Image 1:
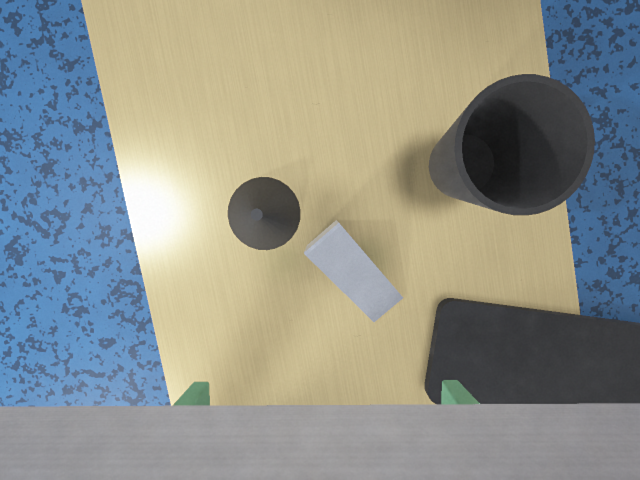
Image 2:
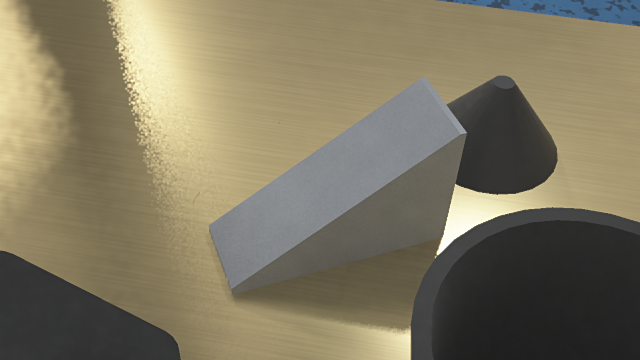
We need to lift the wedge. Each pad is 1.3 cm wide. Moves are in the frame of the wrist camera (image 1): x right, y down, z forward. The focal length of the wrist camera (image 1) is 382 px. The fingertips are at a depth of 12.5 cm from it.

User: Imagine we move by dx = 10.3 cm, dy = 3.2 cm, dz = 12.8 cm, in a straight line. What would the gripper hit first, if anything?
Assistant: Nothing

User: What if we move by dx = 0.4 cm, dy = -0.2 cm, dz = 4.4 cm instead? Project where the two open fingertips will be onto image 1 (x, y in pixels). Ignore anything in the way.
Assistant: (247, 355) and (419, 354)

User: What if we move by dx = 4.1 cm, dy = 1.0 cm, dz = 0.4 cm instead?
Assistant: (334, 423) and (558, 422)

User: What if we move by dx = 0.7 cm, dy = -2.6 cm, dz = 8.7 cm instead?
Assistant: (268, 288) and (404, 287)

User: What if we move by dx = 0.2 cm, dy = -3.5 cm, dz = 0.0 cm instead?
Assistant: (216, 293) and (448, 291)

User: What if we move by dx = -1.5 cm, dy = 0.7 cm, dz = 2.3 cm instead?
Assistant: (187, 393) and (382, 392)

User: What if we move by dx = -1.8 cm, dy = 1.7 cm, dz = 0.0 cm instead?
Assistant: (156, 450) and (387, 450)

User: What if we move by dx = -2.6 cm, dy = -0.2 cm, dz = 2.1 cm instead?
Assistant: (158, 373) and (356, 372)

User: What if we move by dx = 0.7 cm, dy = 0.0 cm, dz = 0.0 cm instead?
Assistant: (231, 400) and (463, 398)
